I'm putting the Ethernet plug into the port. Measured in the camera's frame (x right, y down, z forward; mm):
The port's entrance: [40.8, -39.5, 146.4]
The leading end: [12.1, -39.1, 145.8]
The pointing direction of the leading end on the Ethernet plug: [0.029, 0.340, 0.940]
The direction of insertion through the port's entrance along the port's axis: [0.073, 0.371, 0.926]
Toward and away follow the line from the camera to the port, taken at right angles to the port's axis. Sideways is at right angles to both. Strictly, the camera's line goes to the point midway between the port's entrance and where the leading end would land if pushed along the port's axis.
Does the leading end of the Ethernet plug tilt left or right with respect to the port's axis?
left
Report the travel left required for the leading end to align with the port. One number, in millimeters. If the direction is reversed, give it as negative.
-28.0
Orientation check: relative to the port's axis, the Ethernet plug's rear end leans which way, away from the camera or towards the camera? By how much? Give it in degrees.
1.5° towards
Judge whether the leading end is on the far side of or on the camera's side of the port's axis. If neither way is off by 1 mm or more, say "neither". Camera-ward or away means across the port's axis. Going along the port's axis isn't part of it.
camera's side
